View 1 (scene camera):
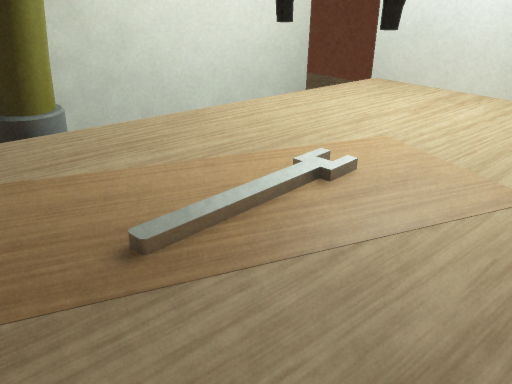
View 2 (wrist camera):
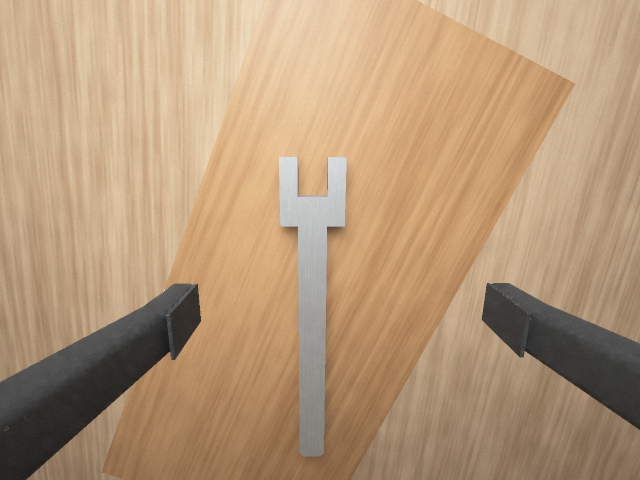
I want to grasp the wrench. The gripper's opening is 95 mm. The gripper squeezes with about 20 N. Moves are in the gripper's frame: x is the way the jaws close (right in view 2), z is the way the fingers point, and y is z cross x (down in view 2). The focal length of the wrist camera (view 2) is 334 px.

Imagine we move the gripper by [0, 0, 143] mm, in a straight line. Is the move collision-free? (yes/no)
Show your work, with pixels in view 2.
Path of the gripper's tip: [342, 302] to [326, 220]
Height above the table: 137 mm to -6 mm
After 137 mm, a finger hits the table at [393, 213].
Answer: no

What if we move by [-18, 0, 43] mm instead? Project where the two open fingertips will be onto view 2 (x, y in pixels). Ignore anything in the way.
[192, 261] and [399, 261]

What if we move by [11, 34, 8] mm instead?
[243, 375] and [489, 373]

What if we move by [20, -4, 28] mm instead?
[269, 263] and [498, 263]

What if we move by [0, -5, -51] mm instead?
[102, 401] and [625, 396]

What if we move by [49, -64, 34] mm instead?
[343, 112] and [585, 114]

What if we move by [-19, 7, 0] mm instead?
[143, 322] and [424, 321]

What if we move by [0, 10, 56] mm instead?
[238, 273] and [426, 272]

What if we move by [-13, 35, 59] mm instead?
[217, 316] and [396, 315]
